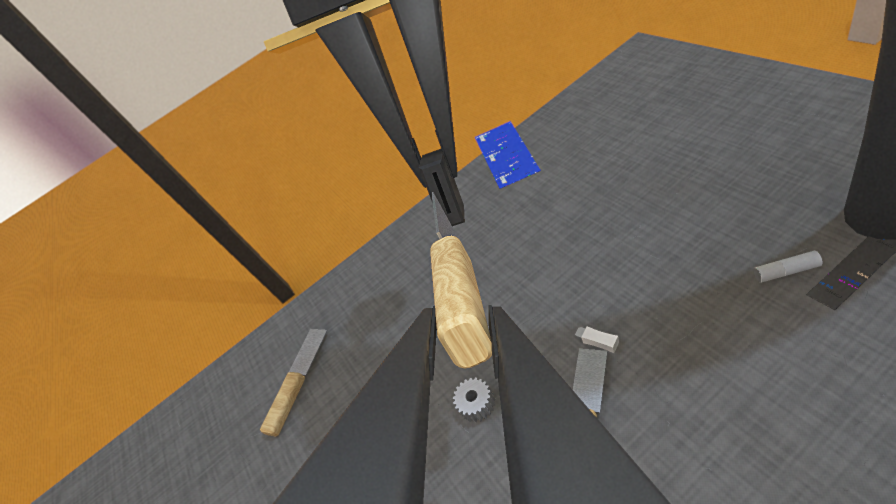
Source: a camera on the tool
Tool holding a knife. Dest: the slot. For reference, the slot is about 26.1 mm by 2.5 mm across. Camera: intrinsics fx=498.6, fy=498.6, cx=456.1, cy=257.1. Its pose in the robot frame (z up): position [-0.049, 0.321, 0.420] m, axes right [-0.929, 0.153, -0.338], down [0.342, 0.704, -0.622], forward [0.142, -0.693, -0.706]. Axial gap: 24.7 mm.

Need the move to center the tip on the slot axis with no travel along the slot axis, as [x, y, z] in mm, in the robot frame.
[0.0, -1.5, 3.3]
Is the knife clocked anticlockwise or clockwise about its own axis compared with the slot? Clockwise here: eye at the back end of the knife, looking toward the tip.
anticlockwise
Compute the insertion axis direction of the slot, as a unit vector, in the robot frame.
[0.00, -0.91, -0.41]
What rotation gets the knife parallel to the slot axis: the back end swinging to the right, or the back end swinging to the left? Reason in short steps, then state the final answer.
Tip at (443, 211)
50 mm back along its center line: (449, 248)
If it were straight, that would be at (440, 245)
The difference has a component of 9.1 px to the right
At about 2.23 px/mm, that's 9.1 / 2.23 = 4.1 mm
Its back end leans asin(4.1 / 50) = 5° that way, so its tip points to the left
Final answer: left
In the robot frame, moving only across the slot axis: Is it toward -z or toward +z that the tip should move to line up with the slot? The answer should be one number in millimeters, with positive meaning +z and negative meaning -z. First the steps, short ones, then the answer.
Move to the right ≈ -1.7 mm, along [-0.89, 0.19, -0.41]
Move away from the viewer ≈ -3.2 mm, along [0.45, 0.36, -0.81]
z: -1.7 × -0.41 + -3.2 × -0.81 = 3.3 mm
Final answer: 3.3
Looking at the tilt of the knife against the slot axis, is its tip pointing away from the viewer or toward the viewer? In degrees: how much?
toward, 1°
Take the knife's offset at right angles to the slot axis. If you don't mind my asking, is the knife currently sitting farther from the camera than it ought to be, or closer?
farther
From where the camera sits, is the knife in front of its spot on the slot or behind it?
behind
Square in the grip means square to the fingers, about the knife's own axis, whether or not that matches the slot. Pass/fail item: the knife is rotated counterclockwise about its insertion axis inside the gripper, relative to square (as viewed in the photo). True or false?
True
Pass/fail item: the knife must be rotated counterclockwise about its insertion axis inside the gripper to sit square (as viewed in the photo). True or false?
False
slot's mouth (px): (441, 193)
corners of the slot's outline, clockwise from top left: (432, 173), (436, 171), (451, 212), (447, 214)
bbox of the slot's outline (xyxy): [432, 171, 451, 214]
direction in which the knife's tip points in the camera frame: [-0.08, -0.42, 0.91]
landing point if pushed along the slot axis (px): (444, 198)
